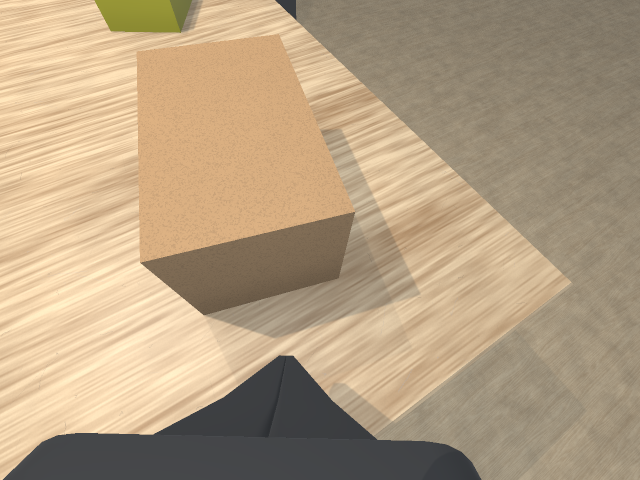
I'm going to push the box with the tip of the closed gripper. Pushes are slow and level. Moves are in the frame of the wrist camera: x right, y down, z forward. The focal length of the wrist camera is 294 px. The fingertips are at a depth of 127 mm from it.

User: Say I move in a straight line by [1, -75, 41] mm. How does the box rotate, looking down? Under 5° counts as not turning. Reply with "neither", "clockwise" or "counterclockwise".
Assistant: counterclockwise
